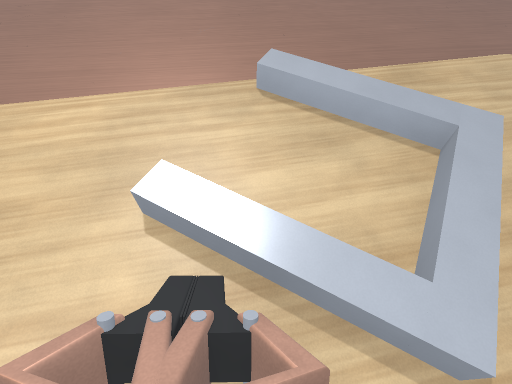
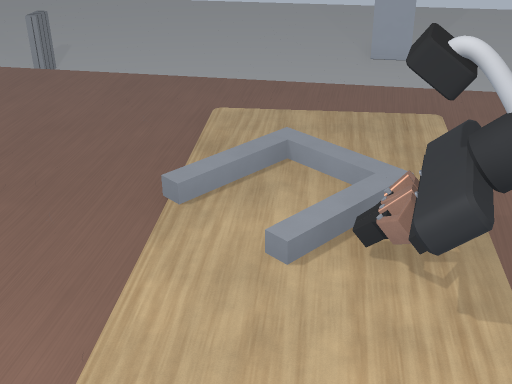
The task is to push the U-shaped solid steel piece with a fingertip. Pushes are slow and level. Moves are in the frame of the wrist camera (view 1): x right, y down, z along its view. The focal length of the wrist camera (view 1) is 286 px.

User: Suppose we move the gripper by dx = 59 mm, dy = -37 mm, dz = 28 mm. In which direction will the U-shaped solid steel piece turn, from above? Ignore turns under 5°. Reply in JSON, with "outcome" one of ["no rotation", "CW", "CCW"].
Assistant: {"outcome": "no rotation"}

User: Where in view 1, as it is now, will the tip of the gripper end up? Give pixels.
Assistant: (329, 200)
